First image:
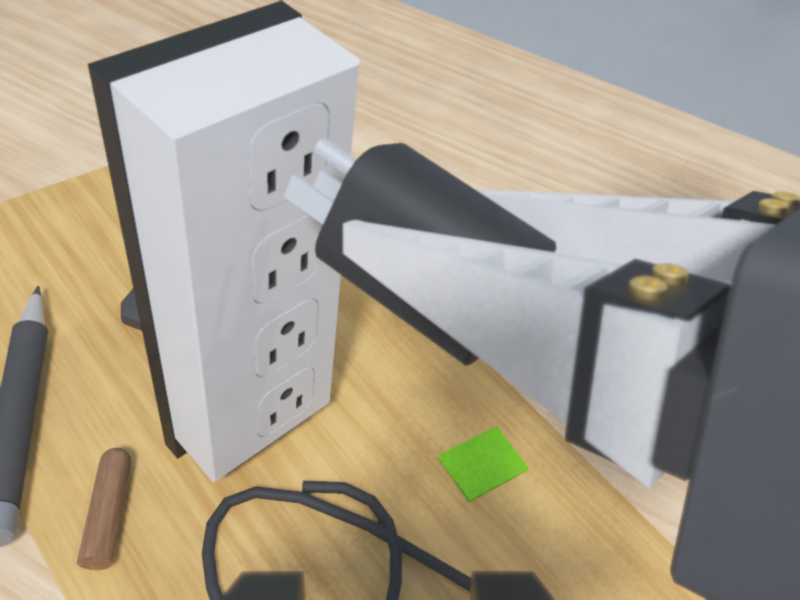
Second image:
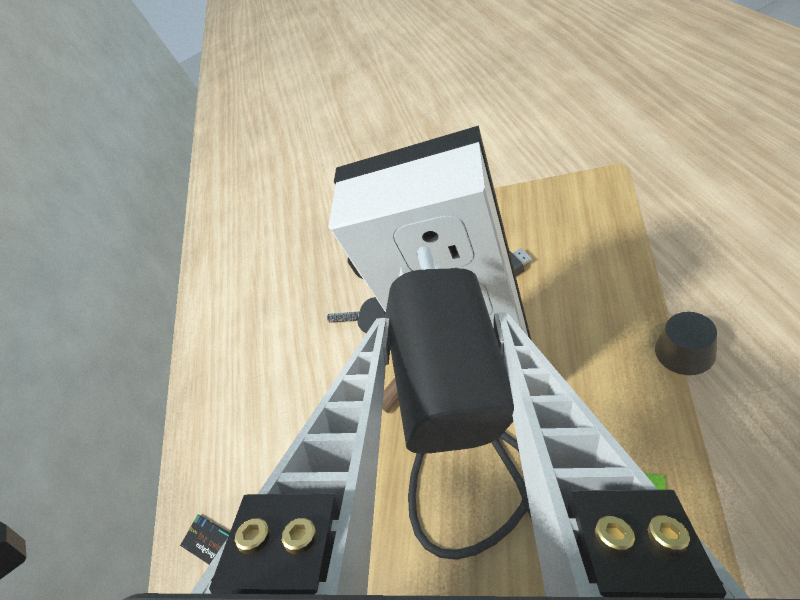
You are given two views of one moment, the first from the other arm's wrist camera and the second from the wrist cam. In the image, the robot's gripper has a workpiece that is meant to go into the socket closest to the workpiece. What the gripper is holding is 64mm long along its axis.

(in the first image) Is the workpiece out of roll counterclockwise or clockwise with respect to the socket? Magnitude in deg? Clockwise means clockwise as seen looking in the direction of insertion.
27 deg clockwise
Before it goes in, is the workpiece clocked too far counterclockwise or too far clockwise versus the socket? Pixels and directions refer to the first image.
clockwise
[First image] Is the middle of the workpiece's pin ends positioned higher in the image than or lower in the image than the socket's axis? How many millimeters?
1.9 mm higher
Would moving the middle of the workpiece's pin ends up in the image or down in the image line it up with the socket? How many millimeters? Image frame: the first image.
1.9 mm down
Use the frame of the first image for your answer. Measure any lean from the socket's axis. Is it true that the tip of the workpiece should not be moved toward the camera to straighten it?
Yes
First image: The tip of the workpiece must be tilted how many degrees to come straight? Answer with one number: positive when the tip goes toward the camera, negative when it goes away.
-10°
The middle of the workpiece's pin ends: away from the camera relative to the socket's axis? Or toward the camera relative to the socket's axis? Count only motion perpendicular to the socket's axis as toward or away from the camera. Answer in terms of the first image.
toward
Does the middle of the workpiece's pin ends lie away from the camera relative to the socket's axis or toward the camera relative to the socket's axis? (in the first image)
toward
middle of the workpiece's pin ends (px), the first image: (310, 165)
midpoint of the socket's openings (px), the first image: (290, 158)
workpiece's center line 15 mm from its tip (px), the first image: (354, 196)
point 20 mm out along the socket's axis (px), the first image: (338, 197)
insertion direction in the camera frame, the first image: [-0.69, -0.59, 0.42]
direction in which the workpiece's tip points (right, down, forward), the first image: [-0.78, -0.56, 0.27]
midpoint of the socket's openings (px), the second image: (434, 247)
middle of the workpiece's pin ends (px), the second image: (420, 260)
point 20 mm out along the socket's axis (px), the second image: (435, 287)
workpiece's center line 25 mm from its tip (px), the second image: (434, 318)
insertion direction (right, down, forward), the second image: [0.03, -0.80, 0.59]
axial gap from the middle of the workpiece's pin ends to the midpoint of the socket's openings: 12.3 mm
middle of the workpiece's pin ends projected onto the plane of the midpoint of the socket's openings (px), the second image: (420, 236)
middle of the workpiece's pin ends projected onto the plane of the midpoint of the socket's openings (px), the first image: (280, 141)
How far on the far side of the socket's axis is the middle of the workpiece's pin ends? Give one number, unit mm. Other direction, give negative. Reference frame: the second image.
-6.0
